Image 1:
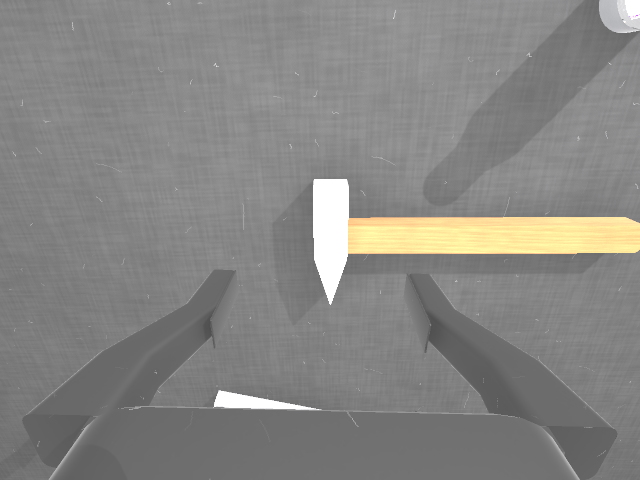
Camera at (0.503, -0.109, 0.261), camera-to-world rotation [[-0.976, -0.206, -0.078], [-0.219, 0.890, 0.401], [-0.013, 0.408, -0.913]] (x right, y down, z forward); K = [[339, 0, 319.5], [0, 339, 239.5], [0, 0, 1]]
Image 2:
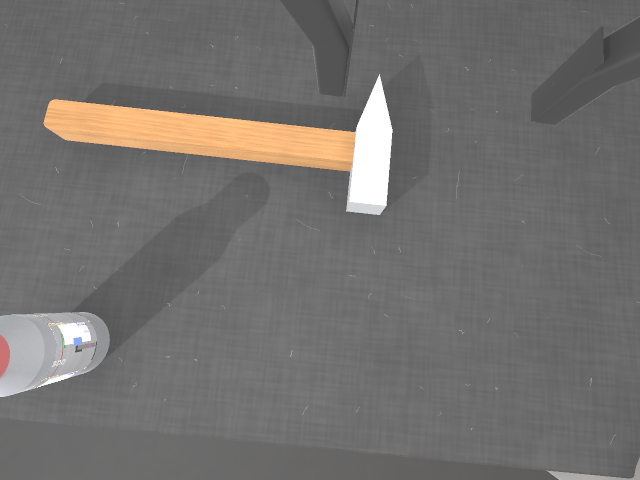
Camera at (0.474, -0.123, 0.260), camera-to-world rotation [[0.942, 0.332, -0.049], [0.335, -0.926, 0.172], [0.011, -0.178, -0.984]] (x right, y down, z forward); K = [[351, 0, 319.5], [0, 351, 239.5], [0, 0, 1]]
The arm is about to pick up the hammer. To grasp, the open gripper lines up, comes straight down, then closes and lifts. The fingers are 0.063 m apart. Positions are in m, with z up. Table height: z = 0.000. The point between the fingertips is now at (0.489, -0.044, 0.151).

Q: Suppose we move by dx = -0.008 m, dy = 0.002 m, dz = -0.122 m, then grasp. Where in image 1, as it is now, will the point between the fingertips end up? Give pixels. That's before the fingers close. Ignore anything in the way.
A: (333, 197)

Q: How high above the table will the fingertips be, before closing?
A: 0.030 m

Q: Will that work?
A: No
